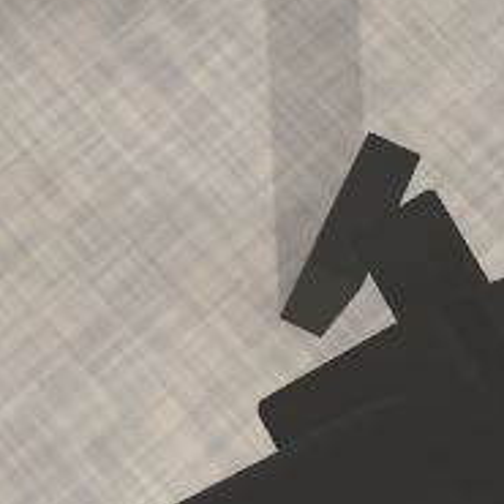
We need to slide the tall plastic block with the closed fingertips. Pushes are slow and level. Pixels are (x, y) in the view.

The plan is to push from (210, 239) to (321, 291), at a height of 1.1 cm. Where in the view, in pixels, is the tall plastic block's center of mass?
(342, 246)

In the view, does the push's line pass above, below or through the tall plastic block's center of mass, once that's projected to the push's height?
Below it

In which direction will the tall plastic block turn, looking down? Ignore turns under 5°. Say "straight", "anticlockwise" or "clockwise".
anticlockwise
